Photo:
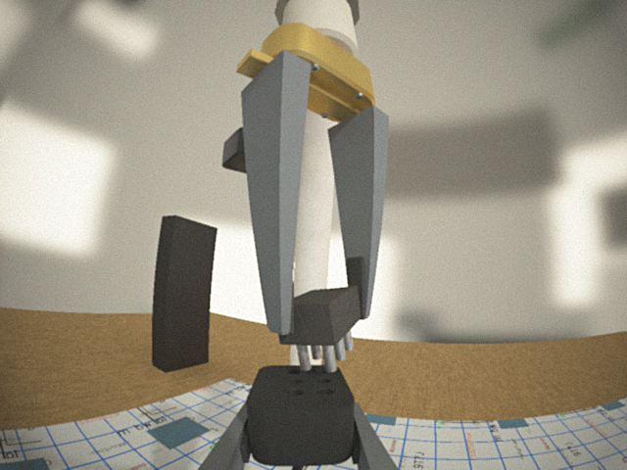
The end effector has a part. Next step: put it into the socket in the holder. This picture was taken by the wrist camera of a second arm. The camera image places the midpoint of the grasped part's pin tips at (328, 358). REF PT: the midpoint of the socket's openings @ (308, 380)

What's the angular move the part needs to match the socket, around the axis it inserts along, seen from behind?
29 degrees counterclockwise

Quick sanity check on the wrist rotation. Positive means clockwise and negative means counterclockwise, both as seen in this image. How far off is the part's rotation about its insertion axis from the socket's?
29°

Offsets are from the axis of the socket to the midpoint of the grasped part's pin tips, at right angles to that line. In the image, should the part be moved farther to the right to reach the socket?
No

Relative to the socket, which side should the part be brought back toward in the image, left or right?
Left

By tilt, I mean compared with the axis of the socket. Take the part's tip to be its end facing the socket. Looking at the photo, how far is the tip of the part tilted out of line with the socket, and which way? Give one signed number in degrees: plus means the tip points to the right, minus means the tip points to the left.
8°

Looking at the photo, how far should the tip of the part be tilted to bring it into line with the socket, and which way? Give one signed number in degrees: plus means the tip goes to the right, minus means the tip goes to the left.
-8°

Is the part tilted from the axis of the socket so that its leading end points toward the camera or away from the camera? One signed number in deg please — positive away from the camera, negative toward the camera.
+5

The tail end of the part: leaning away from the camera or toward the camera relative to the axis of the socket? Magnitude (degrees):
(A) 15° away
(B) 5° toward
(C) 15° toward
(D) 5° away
B

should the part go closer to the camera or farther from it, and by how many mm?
closer to the camera, 12.4 mm

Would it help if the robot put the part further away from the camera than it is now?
No

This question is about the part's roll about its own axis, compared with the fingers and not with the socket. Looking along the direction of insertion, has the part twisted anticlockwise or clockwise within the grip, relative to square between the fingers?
anticlockwise

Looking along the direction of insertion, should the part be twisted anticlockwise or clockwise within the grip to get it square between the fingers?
clockwise

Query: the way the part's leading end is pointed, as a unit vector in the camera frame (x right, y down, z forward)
[0.15, 0.99, -0.08]

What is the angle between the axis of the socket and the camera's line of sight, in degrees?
68°

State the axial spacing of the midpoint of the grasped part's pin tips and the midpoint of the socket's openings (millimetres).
6.3 mm

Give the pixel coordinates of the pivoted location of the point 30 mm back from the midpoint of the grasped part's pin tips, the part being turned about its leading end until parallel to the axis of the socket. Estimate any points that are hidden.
(328, 295)

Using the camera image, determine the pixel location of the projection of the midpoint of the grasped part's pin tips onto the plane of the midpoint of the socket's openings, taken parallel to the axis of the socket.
(328, 370)

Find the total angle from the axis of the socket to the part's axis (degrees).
9°
